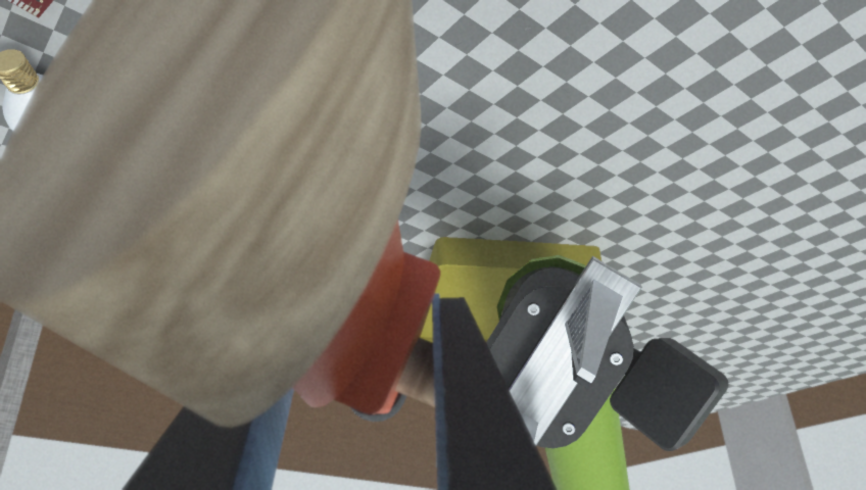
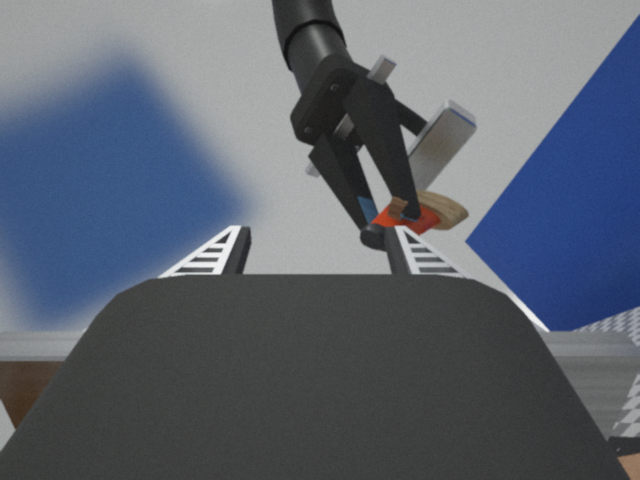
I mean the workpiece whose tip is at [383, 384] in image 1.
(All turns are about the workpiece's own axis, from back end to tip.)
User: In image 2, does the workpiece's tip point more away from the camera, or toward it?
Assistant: Toward
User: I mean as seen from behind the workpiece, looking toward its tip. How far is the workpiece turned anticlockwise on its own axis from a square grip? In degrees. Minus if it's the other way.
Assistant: -24
